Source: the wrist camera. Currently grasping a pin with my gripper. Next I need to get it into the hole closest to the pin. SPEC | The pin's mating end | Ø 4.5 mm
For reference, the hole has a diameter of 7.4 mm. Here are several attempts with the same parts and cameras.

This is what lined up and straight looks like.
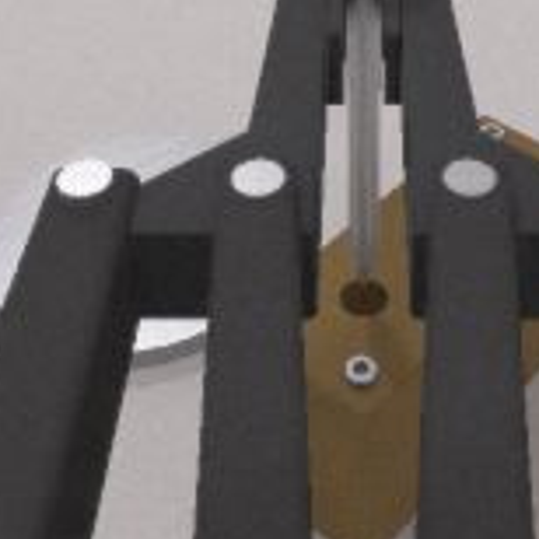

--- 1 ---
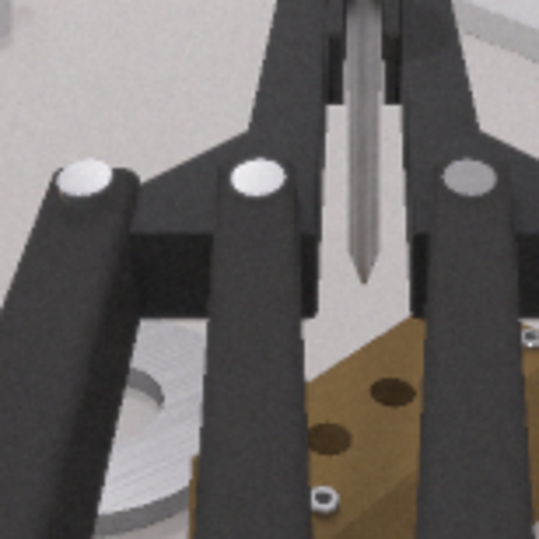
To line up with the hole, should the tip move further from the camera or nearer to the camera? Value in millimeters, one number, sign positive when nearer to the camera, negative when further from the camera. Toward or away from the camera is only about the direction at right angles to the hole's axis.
2.7
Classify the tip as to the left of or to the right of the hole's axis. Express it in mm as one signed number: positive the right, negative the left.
3.9
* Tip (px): x=363, y=284
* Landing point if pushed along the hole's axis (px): x=354, y=428
